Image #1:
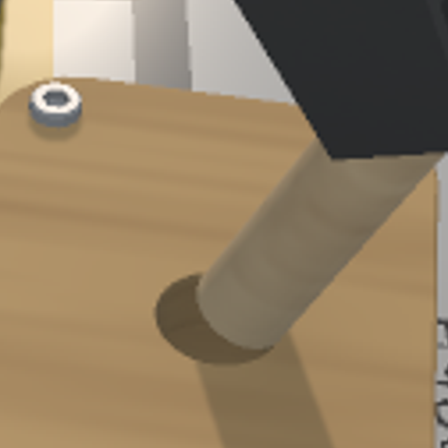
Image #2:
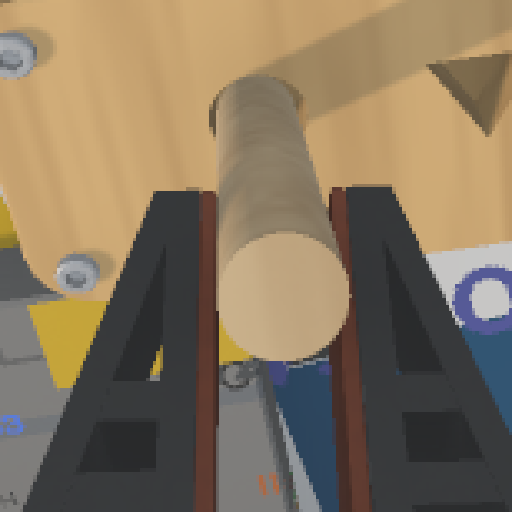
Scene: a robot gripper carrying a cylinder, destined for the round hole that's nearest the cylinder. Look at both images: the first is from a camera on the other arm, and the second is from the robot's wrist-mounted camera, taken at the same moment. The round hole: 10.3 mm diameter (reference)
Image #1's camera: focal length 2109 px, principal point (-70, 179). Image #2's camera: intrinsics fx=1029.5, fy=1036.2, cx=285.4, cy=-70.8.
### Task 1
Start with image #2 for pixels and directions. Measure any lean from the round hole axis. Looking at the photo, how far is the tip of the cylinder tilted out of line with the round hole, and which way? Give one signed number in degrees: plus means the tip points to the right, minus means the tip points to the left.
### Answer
-2°

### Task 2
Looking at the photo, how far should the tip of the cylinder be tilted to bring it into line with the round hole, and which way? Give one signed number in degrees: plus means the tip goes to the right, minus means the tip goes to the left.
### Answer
2°

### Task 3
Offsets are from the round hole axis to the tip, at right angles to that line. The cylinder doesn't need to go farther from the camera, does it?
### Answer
Yes, it does.

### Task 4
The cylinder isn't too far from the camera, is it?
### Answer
No, it isn't.

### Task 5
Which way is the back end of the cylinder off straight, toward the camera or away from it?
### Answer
Toward the camera, by 21°.

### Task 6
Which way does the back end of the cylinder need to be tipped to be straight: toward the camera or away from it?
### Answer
The back end needs to be tipped away from the camera.

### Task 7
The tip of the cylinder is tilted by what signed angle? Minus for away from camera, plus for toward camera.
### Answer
-21°
